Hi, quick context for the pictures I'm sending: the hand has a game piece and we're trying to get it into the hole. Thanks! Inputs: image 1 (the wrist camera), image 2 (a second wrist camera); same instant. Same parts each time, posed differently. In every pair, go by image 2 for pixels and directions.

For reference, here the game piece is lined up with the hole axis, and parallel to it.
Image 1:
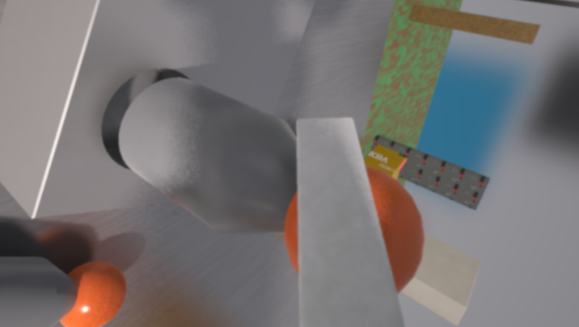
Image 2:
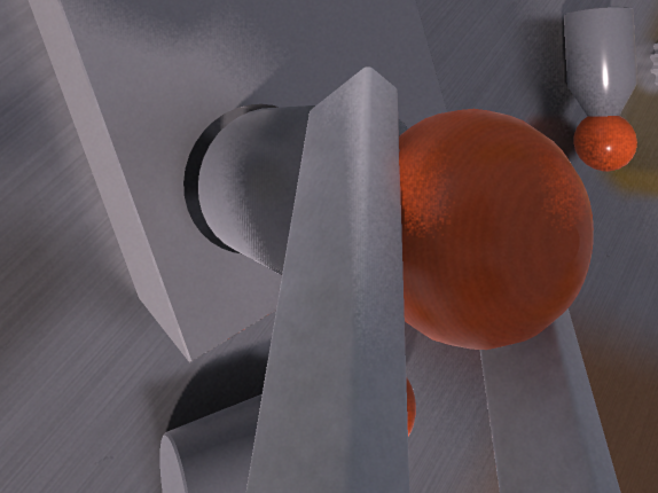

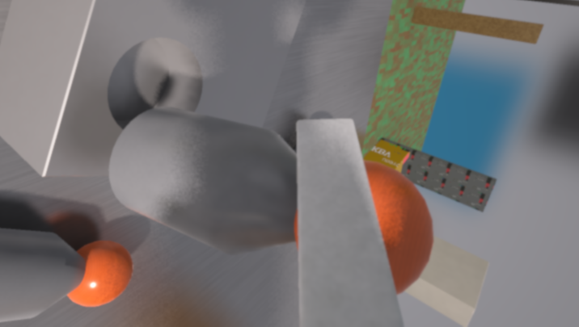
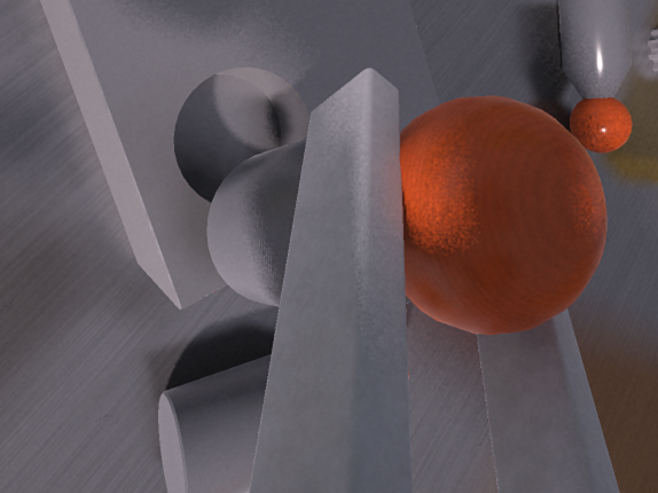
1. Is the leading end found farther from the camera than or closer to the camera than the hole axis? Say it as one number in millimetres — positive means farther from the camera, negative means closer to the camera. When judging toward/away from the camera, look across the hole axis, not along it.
5.6
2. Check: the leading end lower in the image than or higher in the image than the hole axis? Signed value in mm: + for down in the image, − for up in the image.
15.2
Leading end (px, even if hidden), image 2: [280, 224]
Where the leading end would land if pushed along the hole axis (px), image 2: [256, 216]

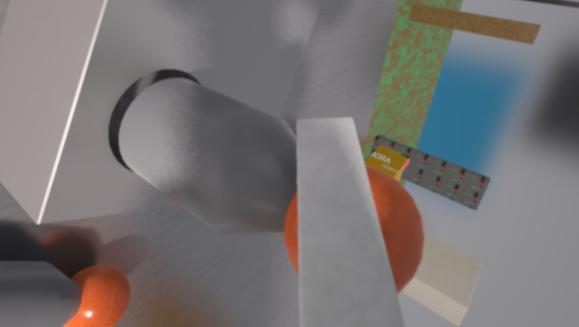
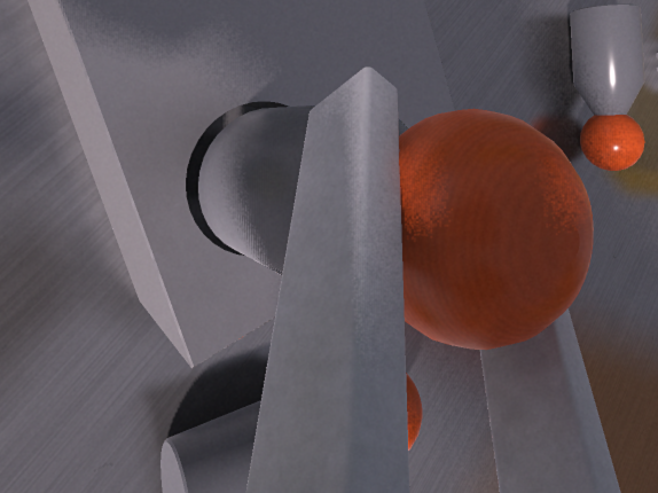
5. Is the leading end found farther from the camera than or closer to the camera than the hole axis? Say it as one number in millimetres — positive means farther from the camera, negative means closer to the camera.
0.7
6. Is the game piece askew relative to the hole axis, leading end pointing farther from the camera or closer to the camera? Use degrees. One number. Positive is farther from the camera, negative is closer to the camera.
0
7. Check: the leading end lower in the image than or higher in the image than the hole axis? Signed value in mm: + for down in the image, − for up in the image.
0.3
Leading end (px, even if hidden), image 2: [271, 180]
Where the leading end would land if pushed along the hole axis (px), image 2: [267, 179]

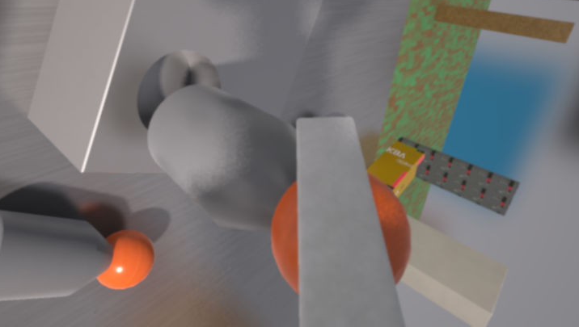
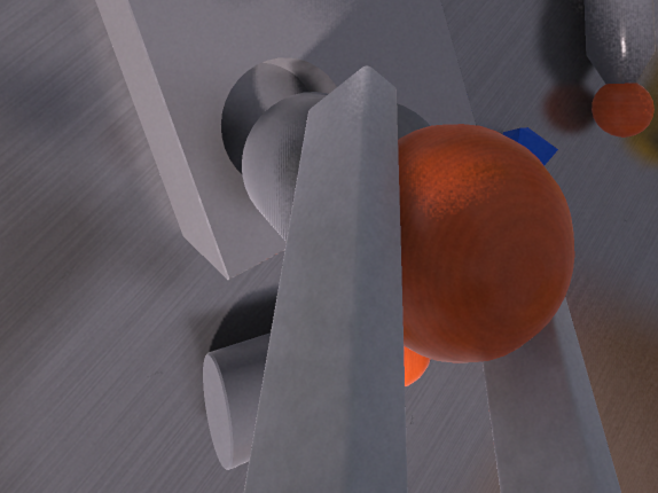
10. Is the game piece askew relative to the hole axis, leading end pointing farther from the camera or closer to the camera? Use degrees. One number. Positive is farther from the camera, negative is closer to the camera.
6
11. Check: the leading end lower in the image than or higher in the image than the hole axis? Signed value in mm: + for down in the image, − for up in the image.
6.8
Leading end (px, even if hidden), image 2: [311, 160]
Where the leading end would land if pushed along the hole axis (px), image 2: [286, 155]
